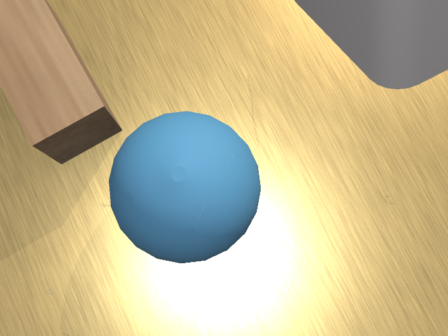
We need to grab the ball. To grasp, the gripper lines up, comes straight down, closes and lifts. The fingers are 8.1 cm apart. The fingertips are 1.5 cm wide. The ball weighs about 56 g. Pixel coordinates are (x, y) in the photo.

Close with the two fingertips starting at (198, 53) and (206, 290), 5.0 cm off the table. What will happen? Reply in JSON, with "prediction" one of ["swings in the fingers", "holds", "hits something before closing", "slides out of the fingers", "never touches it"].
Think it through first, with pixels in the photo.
Way in: clear.
The fingers overlap it by 0.6 cm from their tips.
They meet a corner or a slope.
That's too steep for friction to hold.
Answer: {"prediction": "slides out of the fingers"}
